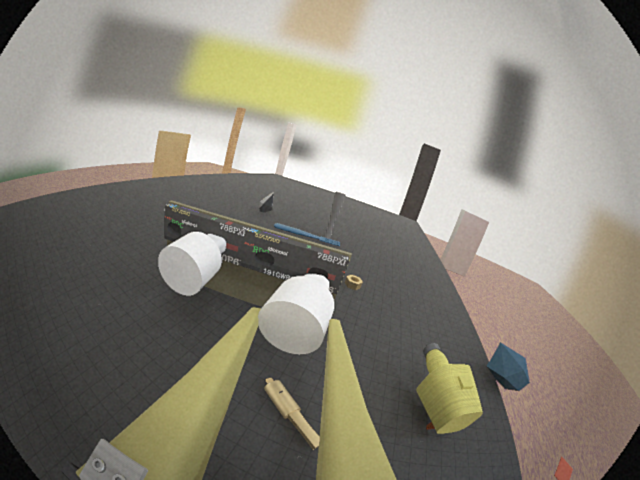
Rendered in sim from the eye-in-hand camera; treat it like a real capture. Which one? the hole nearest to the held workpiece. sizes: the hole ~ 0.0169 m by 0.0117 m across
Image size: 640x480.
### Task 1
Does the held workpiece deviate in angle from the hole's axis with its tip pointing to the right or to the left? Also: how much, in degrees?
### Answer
right, 10 deg
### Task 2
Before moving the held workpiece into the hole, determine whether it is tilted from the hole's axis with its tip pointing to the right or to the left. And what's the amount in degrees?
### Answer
right, 10 deg
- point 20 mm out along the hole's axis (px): (316, 287)
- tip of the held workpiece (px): (317, 280)
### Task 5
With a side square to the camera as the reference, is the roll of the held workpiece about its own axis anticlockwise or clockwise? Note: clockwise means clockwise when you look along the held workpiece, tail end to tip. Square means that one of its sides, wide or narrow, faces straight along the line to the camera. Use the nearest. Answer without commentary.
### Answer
anticlockwise
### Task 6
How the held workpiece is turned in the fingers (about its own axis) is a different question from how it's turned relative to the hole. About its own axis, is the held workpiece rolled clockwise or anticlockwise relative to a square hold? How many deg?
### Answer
0 deg
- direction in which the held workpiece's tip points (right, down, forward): [0.24, -0.27, 0.93]
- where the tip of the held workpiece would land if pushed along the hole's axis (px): (318, 272)
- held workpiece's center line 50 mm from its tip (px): (295, 318)
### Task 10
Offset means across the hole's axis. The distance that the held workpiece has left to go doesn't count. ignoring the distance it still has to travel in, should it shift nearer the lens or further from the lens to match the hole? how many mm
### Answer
further from the lens, 1.9 mm
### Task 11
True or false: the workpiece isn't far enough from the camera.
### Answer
True
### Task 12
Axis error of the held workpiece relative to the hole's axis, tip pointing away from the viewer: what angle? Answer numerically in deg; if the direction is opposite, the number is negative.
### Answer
2
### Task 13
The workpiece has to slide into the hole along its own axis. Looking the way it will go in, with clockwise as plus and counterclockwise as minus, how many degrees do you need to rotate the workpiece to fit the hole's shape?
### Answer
+10°
